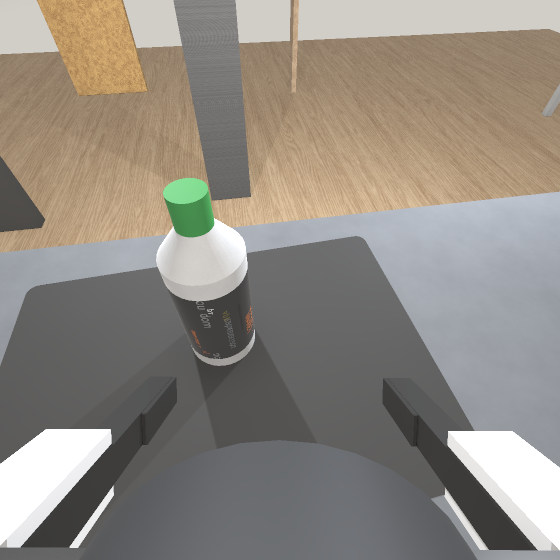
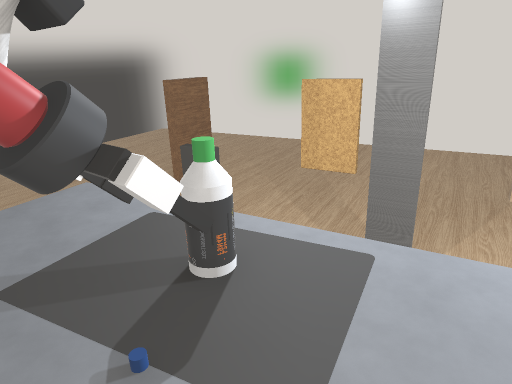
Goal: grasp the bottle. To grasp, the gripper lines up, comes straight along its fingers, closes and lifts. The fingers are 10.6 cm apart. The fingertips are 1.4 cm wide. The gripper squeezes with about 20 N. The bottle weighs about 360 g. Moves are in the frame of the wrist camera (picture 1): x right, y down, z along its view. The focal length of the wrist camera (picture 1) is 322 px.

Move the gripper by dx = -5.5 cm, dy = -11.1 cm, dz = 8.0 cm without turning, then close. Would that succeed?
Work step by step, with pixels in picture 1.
Open fingertips: (139, 208) and (277, 209)
Their height above the table: 14.7 cm
Way in: clear.
The fingers overlap it by 5.2 cm from their tips.
Width at the pads: 2.7 cm
Once gripped, the pads press on it head-on.
Weight: about 360 g
Center of mass: (212, 293)
The pads can hold that.
Answer: Yes
